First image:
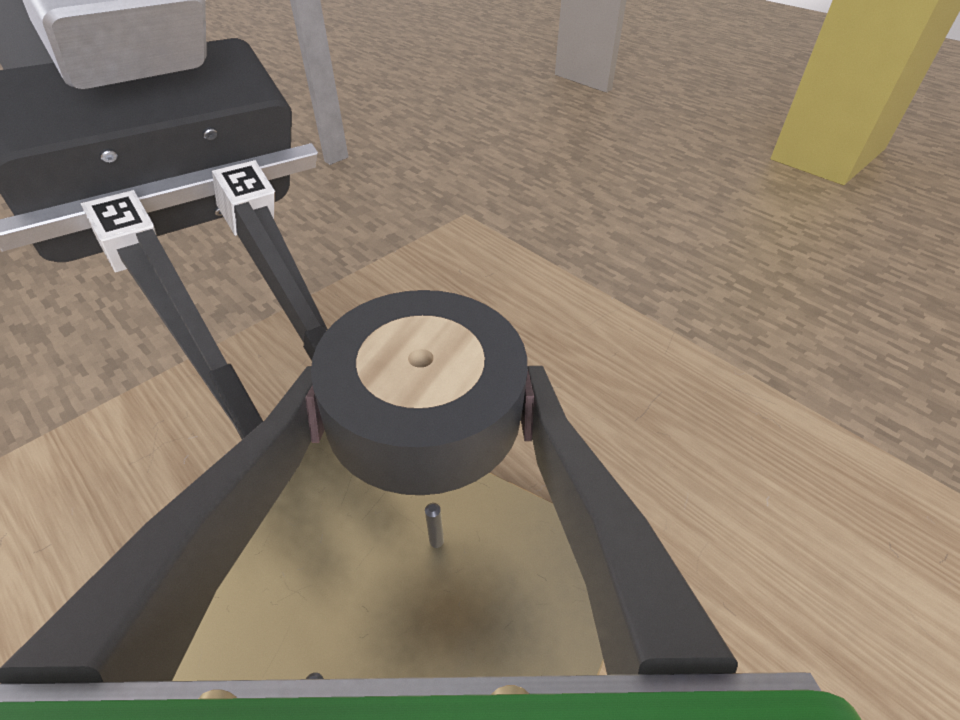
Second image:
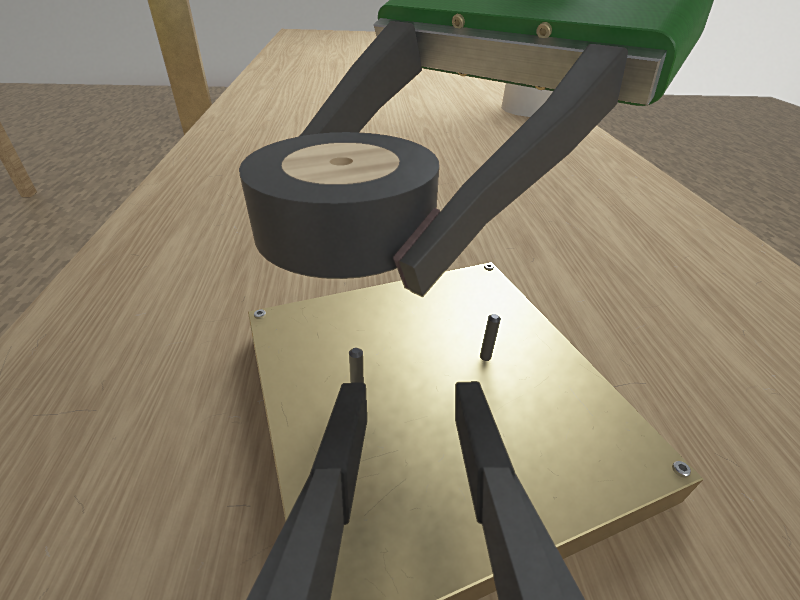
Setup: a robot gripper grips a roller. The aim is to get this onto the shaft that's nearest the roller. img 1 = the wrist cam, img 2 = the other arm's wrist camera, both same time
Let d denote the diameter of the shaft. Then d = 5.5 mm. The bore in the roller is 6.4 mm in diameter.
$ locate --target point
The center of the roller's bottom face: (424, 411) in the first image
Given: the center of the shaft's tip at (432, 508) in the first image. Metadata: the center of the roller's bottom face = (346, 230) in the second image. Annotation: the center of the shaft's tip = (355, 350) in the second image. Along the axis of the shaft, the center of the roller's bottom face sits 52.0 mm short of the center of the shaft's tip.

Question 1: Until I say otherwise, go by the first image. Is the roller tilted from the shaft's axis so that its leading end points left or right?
left
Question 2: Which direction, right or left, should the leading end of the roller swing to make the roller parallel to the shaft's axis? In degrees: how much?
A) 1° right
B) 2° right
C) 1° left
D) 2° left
B
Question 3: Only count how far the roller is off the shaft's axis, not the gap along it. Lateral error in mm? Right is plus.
1.1 mm
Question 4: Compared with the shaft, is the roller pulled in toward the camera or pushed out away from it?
Pushed out
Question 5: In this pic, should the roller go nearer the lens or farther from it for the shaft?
Nearer
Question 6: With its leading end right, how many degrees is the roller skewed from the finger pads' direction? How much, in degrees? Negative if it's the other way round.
-1
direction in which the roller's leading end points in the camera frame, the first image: [-0.03, 0.69, 0.72]
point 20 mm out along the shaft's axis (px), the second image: (354, 310)
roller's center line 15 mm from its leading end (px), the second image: (342, 183)
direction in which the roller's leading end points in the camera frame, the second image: [-0.01, 0.79, 0.61]
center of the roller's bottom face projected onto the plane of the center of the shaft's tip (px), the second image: (352, 350)
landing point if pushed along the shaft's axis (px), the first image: (435, 505)
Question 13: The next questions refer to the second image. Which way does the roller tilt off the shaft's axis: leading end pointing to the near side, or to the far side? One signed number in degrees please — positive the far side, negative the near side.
-1
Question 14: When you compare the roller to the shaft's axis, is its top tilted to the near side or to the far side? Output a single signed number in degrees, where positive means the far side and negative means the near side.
+1
